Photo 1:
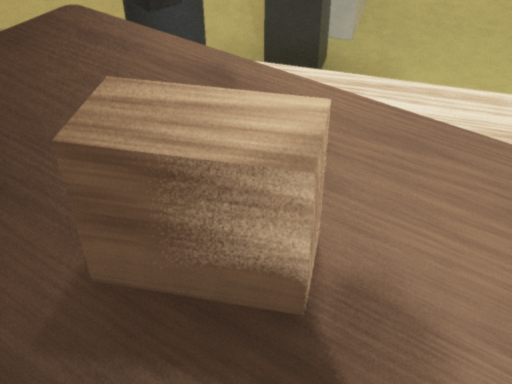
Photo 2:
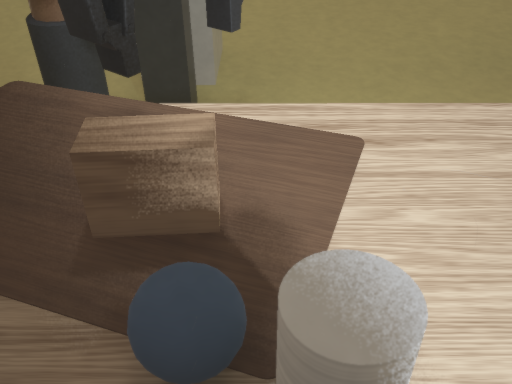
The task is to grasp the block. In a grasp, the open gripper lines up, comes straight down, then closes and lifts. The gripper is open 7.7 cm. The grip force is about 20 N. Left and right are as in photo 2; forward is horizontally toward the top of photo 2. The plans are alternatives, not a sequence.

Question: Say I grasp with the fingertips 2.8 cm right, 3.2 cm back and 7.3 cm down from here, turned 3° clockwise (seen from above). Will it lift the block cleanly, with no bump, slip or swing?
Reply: No.

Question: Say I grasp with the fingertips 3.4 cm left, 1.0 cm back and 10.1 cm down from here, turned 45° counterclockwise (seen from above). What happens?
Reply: It's held firmly, and lifts cleanly.

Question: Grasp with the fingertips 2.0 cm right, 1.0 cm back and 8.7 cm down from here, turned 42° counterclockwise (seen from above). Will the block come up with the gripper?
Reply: Yes.

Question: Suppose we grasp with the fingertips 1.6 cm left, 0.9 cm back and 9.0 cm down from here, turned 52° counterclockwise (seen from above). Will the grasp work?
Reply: Yes.

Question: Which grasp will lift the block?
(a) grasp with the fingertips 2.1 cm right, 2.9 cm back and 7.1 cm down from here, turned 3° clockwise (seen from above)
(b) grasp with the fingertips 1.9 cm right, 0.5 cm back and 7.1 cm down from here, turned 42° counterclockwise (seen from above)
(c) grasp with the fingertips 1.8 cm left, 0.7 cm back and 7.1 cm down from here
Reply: (b)

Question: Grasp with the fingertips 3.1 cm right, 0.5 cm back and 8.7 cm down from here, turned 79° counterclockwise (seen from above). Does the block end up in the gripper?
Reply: No

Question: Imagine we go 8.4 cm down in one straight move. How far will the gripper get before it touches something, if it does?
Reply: About 5.3 cm

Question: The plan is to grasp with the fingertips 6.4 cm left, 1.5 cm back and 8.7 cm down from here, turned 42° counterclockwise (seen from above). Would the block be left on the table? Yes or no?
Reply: No

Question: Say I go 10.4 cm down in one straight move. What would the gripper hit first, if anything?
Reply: The block

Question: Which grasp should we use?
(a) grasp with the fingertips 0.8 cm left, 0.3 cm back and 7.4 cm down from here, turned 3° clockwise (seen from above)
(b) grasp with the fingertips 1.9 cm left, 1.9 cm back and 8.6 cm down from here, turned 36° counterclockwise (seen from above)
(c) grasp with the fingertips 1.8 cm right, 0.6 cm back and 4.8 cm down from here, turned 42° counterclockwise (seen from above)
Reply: (b)
